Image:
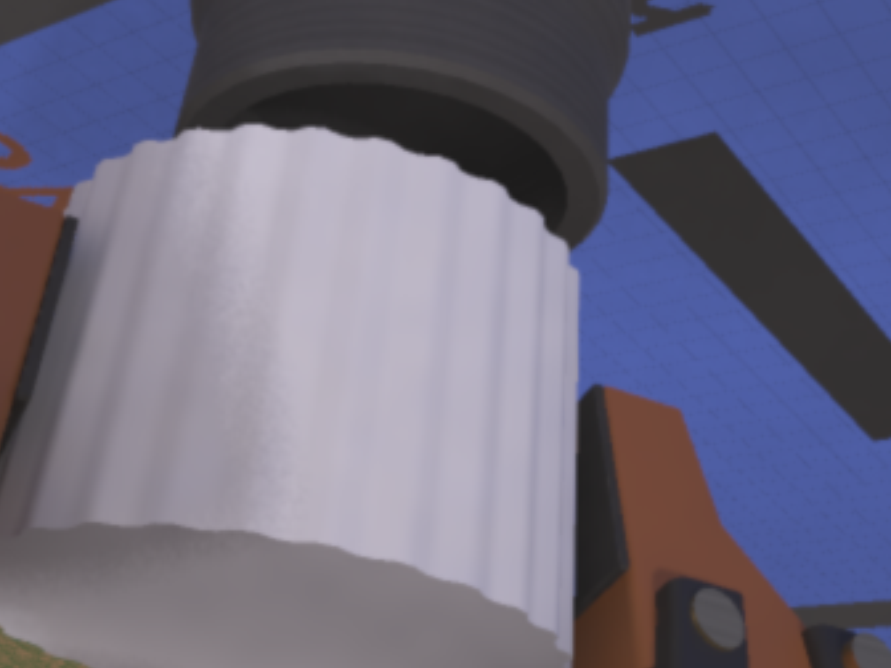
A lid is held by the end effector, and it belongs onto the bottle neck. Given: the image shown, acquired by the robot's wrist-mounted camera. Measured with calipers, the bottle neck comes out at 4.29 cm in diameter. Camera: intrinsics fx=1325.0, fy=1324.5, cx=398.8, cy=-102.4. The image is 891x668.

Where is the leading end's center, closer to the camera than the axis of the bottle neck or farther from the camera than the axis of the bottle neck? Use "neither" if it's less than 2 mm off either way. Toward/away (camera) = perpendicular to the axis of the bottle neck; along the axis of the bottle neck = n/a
farther

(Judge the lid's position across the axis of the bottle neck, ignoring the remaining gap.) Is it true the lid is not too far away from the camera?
No

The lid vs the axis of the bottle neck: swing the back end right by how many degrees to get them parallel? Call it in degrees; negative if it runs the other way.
0
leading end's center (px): (319, 271)
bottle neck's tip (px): (386, 189)
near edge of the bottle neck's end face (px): (408, 66)
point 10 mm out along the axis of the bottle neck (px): (374, 283)
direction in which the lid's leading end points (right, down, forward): [0.11, -0.72, 0.68]
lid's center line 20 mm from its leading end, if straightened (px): (284, 486)
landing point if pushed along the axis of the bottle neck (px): (331, 199)
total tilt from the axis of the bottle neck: 0°
